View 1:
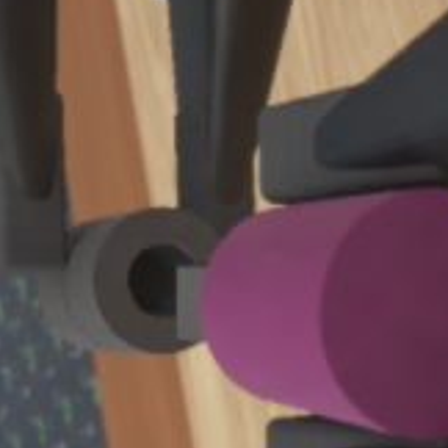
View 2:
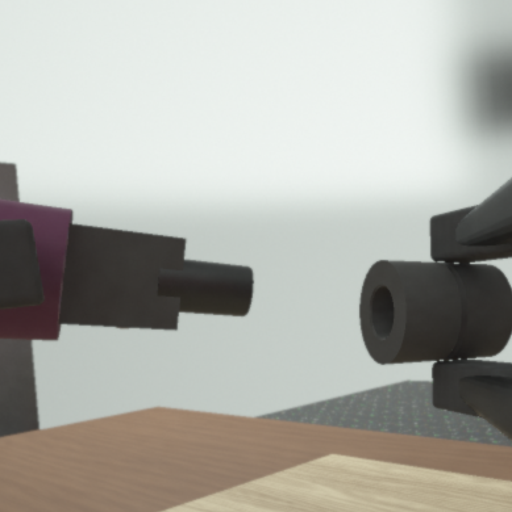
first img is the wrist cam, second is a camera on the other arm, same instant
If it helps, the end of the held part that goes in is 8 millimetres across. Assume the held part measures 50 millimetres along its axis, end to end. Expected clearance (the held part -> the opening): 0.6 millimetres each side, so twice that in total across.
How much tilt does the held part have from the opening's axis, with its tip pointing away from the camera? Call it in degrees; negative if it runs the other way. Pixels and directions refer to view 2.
-2

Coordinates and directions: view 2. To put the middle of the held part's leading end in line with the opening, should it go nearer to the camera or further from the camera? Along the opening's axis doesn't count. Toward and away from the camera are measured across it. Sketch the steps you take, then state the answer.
View 2: tip at (247, 291), opening at (381, 312)
View 1: tip at (210, 299), opening at (165, 280)
Let g be the gap along the axis, d the offset away from view 2's camera, and s the offset downward in view 2
s ≈ -3.5 mm
In view 2 it looks 20.8 mm out along the axis: 0.9 g + 0.44 d + 0.01 s = 20.8
In view 1 it looks 2.5 mm across the axis (down is positive): 1.0 d + 0.09 s = 2.5
Solving: g = 21.8 mm, d = 2.8 mm
So: nearer

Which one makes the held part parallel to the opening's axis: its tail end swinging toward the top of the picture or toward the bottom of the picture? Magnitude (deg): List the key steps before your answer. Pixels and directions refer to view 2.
Tip at (247, 291)
20 mm back along its center line: (98, 277)
If it were straight, that would be at (97, 290)
The difference has a component of 13.0 px toward the top of the picture
At about 7.16 px/mm, that's 13.0 / 7.16 = 1.8 mm
Its tail end leans asin(1.8 / 20) = 5° that way, so its tip points toward the bottom of the picture
So: 5° down
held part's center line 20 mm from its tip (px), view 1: (279, 303)
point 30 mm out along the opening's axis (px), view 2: (194, 315)
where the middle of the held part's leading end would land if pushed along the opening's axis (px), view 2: (374, 292)
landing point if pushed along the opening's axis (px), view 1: (137, 302)
